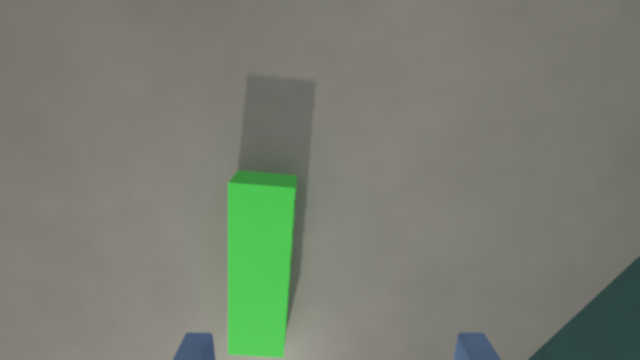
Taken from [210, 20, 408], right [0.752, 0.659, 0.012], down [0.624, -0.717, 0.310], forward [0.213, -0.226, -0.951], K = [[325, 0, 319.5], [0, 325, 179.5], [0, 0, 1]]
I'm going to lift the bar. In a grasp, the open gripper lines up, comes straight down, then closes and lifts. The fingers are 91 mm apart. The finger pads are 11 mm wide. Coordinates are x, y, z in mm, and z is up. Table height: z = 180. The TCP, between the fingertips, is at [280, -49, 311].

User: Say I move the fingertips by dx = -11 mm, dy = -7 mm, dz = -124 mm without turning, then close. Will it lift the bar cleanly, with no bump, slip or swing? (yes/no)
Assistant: no

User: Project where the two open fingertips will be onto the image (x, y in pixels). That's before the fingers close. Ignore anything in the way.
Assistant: [246, 210] and [369, 211]
